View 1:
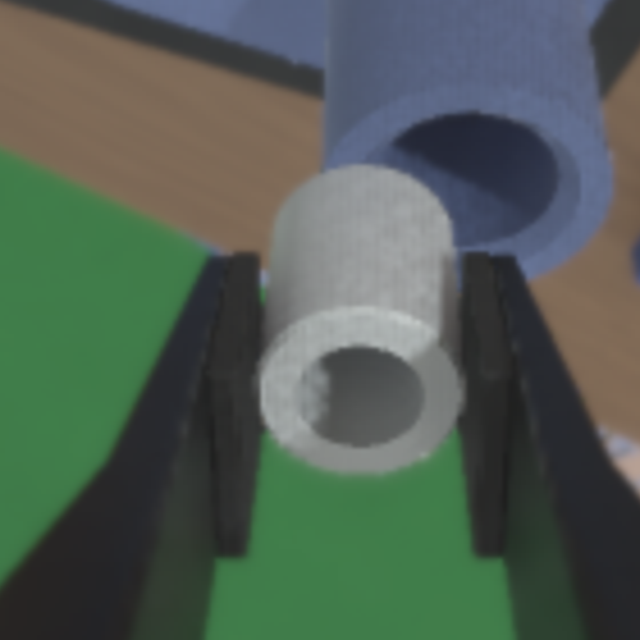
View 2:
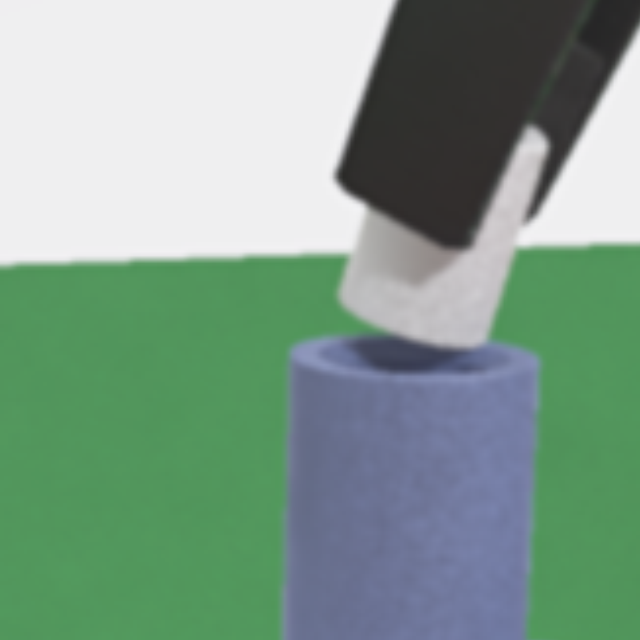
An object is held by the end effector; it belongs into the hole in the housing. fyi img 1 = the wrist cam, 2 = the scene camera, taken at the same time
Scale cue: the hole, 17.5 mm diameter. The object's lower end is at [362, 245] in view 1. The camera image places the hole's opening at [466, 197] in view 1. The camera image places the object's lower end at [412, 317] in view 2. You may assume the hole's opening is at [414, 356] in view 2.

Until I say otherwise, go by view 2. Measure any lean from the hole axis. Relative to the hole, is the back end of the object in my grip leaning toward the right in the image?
Yes

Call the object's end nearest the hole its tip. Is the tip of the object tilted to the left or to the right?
The tip is tilted to the left.

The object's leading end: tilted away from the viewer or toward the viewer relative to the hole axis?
Away

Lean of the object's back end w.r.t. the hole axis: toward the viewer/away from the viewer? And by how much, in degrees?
Toward, 5°

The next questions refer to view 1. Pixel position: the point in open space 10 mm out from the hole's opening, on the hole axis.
[471, 278]

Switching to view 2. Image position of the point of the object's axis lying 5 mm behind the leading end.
[425, 274]

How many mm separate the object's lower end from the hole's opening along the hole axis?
2.4 mm

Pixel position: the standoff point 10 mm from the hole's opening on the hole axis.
[417, 264]

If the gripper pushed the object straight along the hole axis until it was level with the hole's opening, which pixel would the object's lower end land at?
[411, 339]

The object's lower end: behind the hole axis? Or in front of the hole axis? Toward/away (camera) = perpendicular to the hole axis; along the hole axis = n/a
Behind

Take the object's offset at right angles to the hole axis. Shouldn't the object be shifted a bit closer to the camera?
Yes

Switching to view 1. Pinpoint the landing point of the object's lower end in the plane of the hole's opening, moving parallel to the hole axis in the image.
[362, 226]

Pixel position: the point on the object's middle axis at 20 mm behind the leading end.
[360, 375]

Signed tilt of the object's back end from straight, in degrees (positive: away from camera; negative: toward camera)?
-16°

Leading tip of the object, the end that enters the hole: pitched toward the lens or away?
Away

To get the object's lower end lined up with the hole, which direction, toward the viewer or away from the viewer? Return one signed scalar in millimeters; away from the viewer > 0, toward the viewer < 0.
-3.4

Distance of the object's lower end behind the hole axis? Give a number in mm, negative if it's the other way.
3.4
